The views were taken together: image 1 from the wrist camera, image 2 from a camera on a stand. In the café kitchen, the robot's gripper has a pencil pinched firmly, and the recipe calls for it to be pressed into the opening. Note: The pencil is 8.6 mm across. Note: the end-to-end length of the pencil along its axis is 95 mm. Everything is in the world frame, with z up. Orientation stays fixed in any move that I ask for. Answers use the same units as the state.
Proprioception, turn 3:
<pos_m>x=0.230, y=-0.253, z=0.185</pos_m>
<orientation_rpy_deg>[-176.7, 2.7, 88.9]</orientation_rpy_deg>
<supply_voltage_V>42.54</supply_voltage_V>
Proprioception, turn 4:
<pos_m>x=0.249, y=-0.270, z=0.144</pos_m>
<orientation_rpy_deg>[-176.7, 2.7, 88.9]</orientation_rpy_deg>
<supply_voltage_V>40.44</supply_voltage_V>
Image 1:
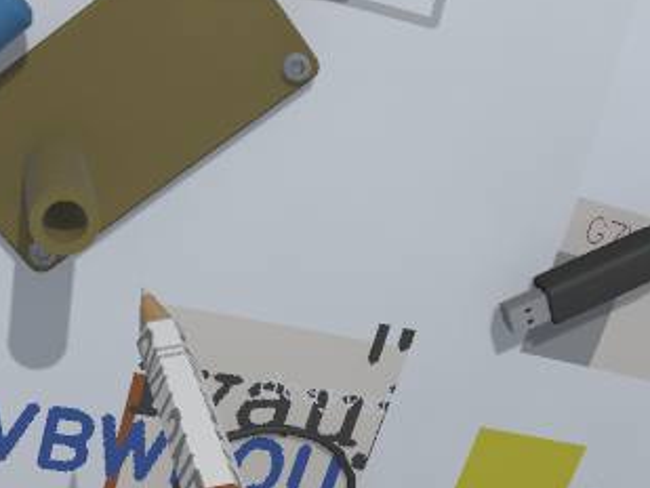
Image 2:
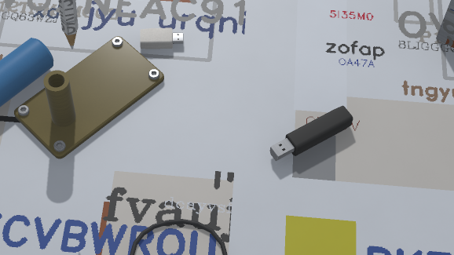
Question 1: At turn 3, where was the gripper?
x=0.230, y=-0.253, z=0.185

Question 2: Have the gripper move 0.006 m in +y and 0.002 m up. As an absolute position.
x=0.249, y=-0.264, z=0.146
